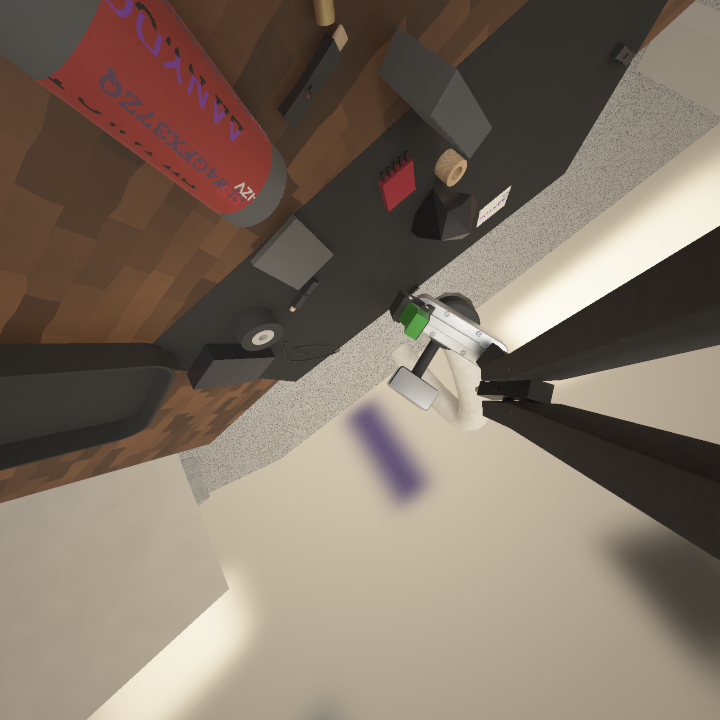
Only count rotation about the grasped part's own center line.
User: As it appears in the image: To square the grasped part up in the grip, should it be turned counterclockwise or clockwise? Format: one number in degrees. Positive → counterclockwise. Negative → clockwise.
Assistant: +16
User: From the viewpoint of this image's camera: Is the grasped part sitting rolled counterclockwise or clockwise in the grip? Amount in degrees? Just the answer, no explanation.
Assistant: clockwise, 16°
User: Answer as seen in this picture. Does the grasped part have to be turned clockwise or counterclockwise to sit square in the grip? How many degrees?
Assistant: counterclockwise, 16°
